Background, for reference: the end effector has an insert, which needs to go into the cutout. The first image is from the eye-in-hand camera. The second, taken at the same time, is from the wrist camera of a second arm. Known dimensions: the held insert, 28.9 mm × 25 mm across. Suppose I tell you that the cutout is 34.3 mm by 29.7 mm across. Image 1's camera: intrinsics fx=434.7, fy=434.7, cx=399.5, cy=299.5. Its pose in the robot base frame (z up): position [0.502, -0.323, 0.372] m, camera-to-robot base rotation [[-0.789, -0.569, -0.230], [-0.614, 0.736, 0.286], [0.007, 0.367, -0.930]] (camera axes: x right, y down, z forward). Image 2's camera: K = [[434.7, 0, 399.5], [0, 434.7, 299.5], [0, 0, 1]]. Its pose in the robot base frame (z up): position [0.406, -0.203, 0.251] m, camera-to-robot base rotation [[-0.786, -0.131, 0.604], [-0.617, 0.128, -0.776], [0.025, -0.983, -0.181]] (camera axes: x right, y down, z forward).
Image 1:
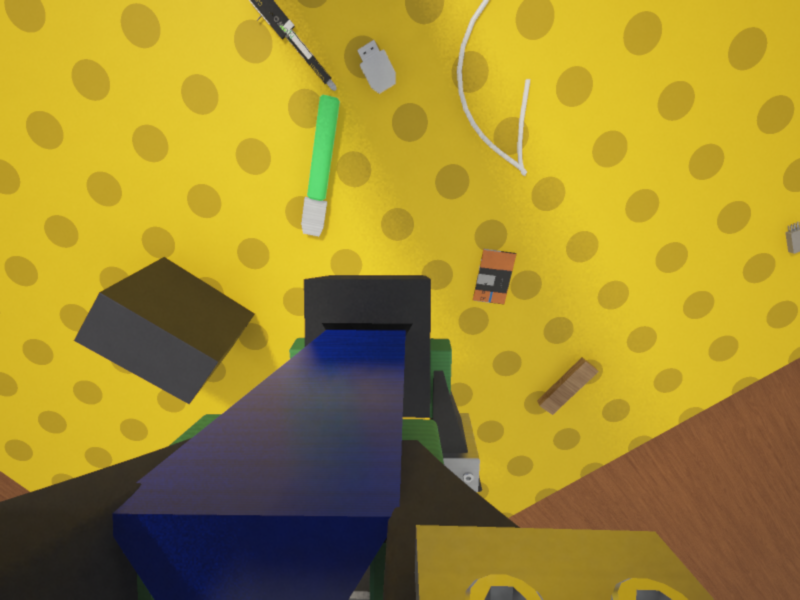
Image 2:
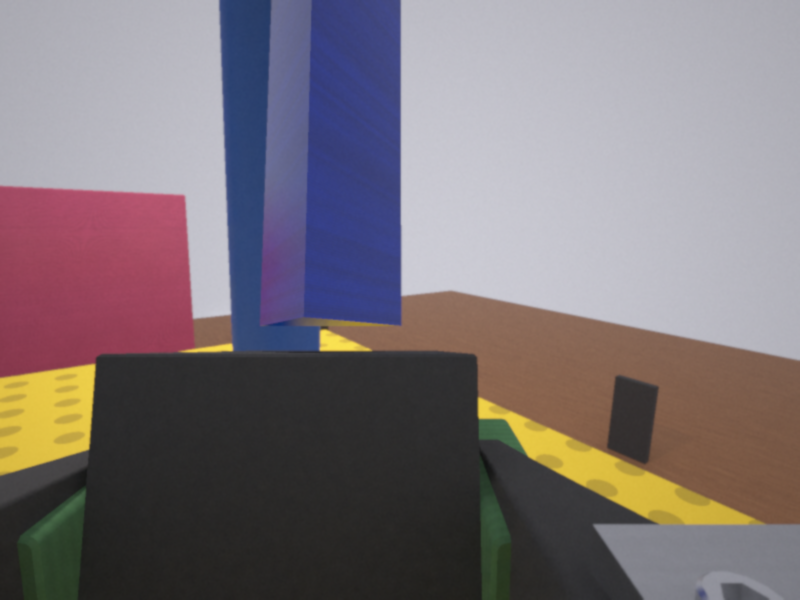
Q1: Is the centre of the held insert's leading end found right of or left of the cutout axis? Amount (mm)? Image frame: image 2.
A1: Left, 0.1 mm
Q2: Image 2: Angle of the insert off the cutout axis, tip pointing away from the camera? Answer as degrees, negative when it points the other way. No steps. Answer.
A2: -0.1
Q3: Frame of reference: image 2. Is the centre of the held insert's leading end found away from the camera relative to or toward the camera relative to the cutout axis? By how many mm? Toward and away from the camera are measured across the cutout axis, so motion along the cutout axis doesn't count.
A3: Toward, 0.3 mm
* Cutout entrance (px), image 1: (367, 349)
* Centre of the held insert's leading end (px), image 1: (365, 353)
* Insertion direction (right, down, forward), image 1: [0.02, -0.08, 1.00]
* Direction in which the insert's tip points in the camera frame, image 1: [0.02, -0.08, 1.00]
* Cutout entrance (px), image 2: (323, 351)
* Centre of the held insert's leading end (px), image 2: (323, 323)
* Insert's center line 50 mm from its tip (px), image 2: (328, 71)
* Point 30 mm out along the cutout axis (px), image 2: (326, 194)
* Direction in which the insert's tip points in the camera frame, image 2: [0.00, 0.99, -0.11]
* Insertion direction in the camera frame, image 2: [0.00, 0.99, -0.11]
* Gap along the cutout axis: 5.2 mm
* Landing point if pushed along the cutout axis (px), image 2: (322, 351)
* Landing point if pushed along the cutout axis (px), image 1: (367, 350)
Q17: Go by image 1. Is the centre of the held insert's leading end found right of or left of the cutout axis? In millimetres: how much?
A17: Left, 0.1 mm
